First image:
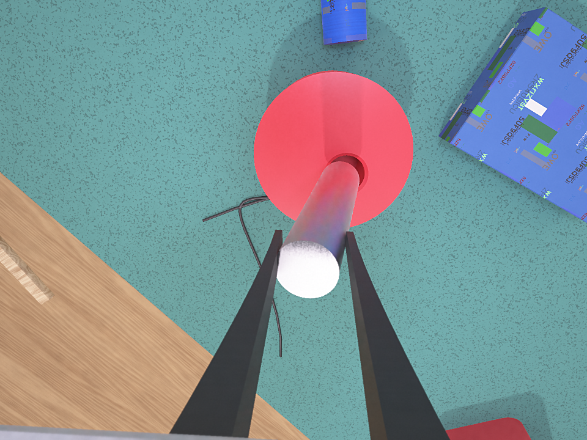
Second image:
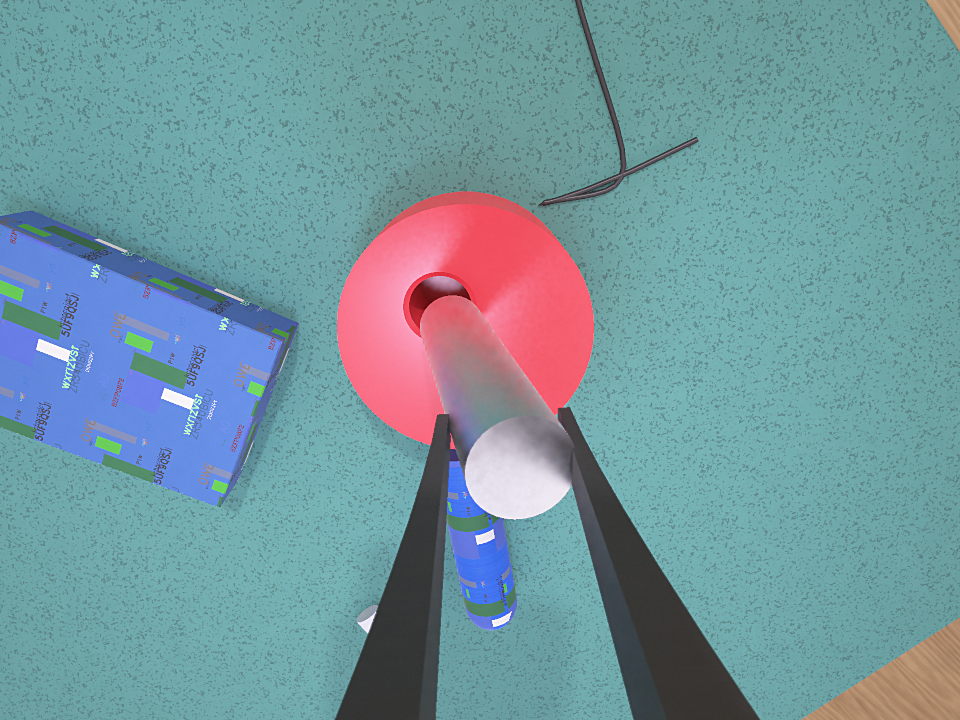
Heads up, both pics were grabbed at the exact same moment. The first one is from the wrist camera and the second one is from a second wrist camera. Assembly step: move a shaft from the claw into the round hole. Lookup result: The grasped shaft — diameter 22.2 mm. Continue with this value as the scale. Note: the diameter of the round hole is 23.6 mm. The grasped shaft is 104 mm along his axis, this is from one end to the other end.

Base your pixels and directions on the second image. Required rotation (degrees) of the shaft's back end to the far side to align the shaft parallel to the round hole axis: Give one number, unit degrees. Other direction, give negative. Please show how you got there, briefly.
Tip at [451, 326]
50 mm back along its center line: [475, 375]
If it were straight, that would be at [446, 380]
The difference has a component of 8.6 px to the near side
At about 3.42 px/mm, that's 8.6 / 3.42 = 2.5 mm
Its back end leans asin(2.5 / 50) = 3° that way, so its tip points to the far side
=> 3
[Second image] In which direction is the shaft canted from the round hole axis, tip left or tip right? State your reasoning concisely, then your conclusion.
Tip at [451, 326]
50 mm back along its center line: [475, 375]
If it were straight, that would be at [446, 380]
The difference has a component of 28.2 px right
At about 3.67 px/mm, that's 28.2 / 3.67 = 7.7 mm
Its back end leans asin(7.7 / 50) = 9° that way, so its tip points left
=> Left
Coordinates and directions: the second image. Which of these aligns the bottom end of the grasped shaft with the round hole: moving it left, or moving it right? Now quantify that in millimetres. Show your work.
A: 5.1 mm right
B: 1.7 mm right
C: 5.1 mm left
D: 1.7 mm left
Tip at [451, 326], round hole at [440, 308]
Gap along the axis ≈ 18.6 mm
Pushed straight in, it lands at [453, 312]
Its miss has a component of 13.6 px right
Scale that way ≈ 2.68 px/mm
Offset = 13.6 / 2.68 = 5.1 mm
=> C
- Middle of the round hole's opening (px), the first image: [346, 174]
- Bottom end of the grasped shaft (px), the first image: [340, 180]
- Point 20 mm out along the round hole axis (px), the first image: [348, 184]
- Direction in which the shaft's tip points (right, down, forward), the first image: [0.22, -0.38, 0.90]
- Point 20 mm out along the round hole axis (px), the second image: [437, 323]
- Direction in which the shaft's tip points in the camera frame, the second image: [-0.17, -0.31, 0.93]
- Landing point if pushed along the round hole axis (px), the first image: [338, 171]
